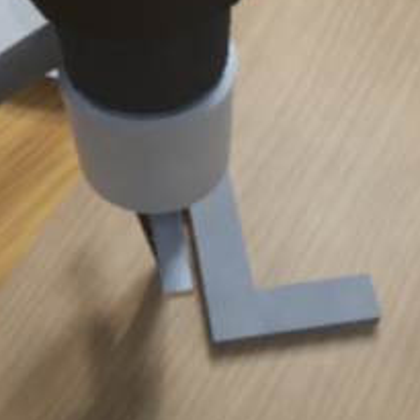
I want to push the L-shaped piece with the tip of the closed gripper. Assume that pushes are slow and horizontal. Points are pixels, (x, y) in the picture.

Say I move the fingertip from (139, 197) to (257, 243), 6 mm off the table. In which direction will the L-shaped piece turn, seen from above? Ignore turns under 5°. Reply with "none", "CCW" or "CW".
CW
